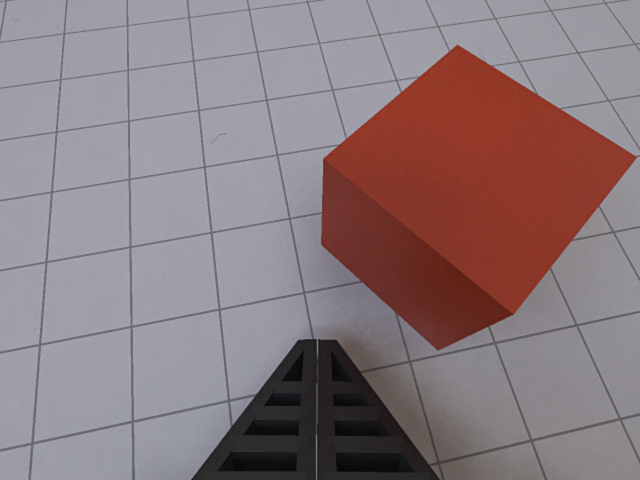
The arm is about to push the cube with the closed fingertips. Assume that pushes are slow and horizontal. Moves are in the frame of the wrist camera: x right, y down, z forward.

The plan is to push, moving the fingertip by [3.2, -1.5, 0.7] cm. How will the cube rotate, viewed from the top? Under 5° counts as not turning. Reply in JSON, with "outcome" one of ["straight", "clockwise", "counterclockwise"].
{"outcome": "counterclockwise"}

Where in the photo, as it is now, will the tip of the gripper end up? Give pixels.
[434, 289]

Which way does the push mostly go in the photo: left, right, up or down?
right

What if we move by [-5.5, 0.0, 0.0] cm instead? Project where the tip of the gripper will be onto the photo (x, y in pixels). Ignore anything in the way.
[98, 352]

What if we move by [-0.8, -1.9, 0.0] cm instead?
[285, 277]

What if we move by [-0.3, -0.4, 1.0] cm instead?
[305, 328]
